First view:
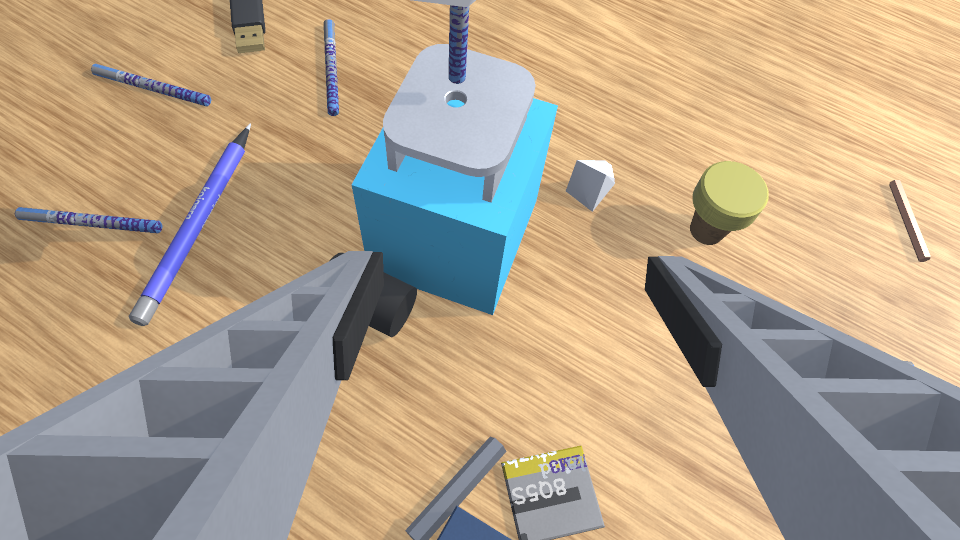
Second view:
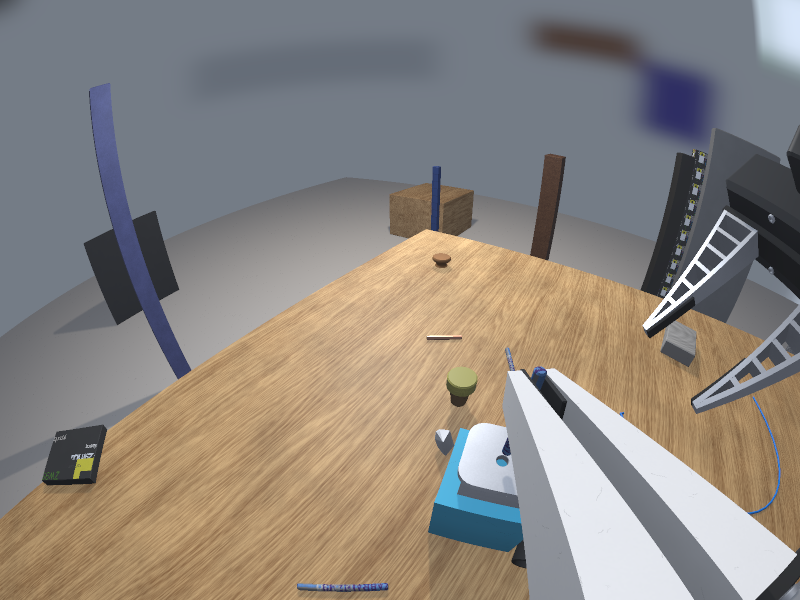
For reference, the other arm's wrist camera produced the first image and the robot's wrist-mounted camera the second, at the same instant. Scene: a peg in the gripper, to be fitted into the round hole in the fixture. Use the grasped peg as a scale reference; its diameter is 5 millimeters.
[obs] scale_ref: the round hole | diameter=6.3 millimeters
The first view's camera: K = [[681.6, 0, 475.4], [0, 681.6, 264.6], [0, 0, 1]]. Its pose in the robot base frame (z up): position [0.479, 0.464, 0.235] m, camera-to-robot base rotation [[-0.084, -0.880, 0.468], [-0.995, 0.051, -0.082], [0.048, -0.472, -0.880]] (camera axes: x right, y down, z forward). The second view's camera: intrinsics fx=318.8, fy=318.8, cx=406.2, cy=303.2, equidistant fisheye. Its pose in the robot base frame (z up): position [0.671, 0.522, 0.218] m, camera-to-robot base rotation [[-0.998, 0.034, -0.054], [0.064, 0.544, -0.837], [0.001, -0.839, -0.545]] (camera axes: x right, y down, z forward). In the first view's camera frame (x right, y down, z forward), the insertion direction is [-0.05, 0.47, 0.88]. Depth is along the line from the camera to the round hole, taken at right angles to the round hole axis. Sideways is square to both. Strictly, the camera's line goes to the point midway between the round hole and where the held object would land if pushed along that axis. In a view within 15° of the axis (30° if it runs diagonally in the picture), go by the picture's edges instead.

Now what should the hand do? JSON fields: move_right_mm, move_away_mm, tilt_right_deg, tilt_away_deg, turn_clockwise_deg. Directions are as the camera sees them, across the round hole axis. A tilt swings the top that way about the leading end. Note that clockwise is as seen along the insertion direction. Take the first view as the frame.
{"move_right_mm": -0.2, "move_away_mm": 0.0, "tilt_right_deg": 0, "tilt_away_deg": 0, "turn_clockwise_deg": 0}
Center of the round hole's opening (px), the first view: (455, 98)
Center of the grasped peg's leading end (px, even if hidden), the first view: (456, 78)
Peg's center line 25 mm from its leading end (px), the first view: (459, 9)
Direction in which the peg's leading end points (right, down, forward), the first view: [-0.05, 0.47, 0.88]
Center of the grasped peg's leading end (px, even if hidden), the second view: (506, 452)
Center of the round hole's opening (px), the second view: (502, 460)
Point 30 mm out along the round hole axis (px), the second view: (518, 426)
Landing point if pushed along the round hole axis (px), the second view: (502, 460)
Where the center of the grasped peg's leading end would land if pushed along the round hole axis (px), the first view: (456, 98)
